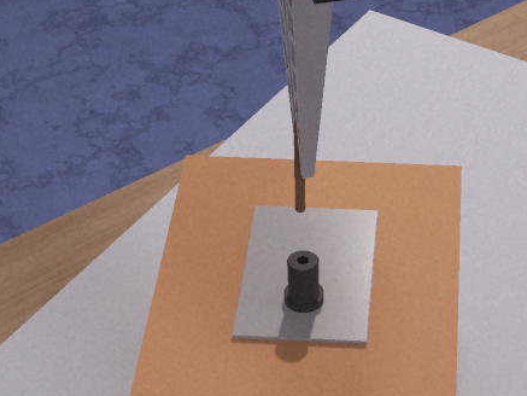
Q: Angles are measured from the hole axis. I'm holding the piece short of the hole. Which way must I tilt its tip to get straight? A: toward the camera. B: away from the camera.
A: A
